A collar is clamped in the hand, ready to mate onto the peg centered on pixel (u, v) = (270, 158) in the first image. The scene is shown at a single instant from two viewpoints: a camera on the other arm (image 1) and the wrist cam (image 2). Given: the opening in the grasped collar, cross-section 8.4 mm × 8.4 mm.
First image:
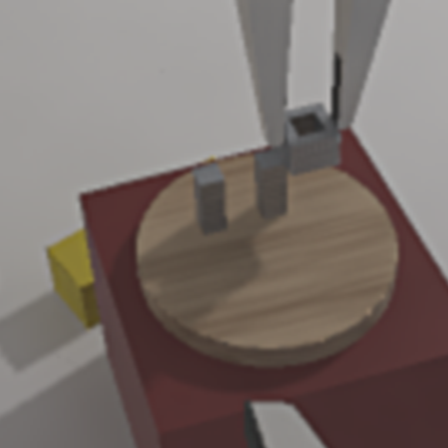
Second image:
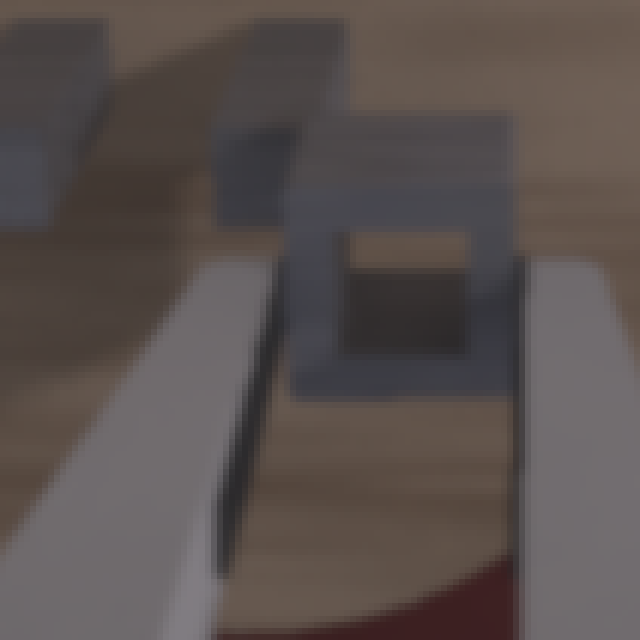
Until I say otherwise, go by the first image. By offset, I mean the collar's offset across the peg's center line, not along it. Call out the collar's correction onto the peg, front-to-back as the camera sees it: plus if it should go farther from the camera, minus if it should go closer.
-1 mm
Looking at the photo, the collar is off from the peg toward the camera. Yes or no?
No
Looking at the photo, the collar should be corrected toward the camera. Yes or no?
Yes
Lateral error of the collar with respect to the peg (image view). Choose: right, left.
Right
